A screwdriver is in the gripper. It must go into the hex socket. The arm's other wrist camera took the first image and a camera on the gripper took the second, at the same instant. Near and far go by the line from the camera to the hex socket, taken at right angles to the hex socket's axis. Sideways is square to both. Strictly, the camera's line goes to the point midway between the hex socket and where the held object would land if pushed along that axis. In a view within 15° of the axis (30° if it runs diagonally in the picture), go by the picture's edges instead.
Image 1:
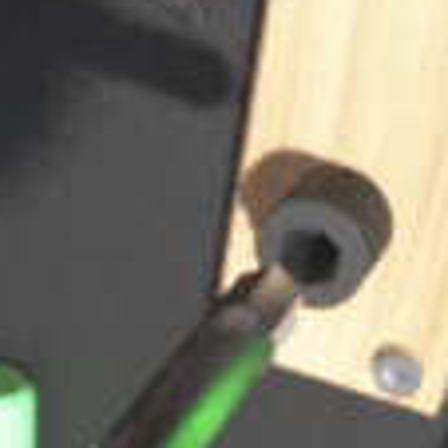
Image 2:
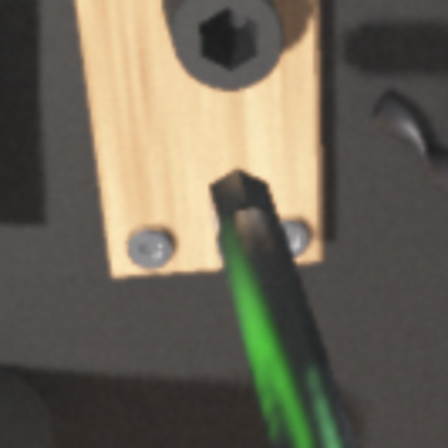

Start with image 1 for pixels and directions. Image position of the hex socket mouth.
(309, 256)
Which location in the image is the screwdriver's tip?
(270, 297)
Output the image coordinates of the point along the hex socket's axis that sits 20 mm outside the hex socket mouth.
(247, 334)
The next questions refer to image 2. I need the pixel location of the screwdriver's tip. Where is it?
(238, 196)
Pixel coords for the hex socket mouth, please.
(229, 39)
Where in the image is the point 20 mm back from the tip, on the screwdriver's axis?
(266, 289)
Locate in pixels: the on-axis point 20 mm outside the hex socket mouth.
(254, 113)
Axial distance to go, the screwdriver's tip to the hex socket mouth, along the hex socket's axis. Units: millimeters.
24.8 mm
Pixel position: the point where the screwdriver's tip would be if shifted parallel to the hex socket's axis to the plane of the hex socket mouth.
(208, 100)
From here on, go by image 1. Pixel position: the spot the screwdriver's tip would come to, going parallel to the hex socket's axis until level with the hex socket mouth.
(346, 201)
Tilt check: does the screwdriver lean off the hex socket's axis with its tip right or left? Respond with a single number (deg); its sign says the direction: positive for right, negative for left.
-0.2
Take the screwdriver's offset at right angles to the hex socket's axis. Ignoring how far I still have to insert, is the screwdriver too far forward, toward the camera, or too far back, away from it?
It's too far forward.
